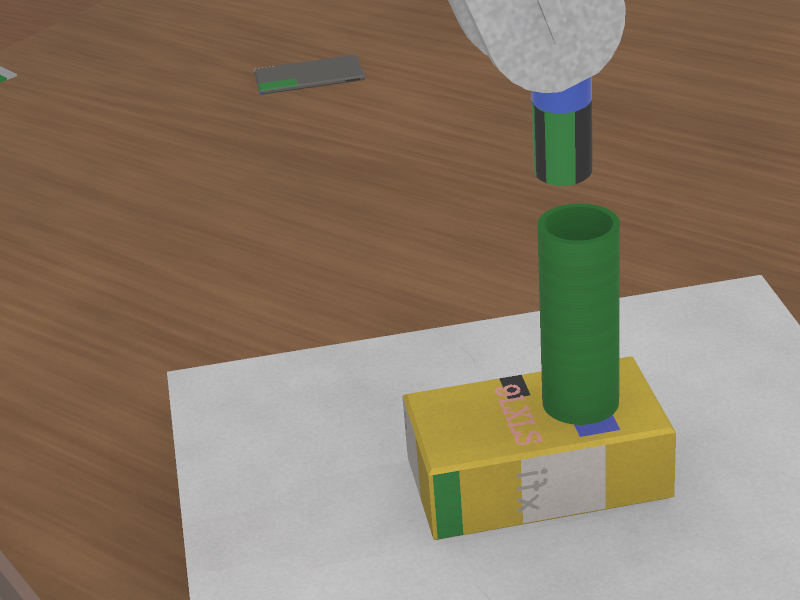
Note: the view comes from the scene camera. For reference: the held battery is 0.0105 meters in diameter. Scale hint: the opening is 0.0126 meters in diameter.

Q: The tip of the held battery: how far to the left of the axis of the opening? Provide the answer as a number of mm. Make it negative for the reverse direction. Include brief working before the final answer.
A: Tip at (563, 171), opening at (578, 223)
Gap along the axis ≈ 11.1 mm
Pushed straight in, it lands at (564, 225)
Its miss has a component of 14.5 px to the left
Scale that way ≈ 5.47 px/mm
Offset = 14.5 / 5.47 = 2.7 mm
Answer: 2.7
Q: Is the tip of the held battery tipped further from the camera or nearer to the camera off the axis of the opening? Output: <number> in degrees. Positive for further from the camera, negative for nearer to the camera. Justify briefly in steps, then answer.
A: If it were straight, the held battery would be seen about 62° from end-on
It's seen about 57° from end-on
Its back end leans 62 - 57 = 5° nearer to the camera, so its tip points further from the camera
Answer: 5
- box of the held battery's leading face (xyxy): [535, 156, 591, 186]
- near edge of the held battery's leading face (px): (563, 187)
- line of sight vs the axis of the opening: 60 deg
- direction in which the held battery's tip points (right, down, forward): [0.08, 0.79, 0.61]
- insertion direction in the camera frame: [0.07, 0.84, 0.53]
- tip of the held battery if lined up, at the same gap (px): (577, 169)
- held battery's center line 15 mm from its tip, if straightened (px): (561, 95)
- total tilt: 5 deg
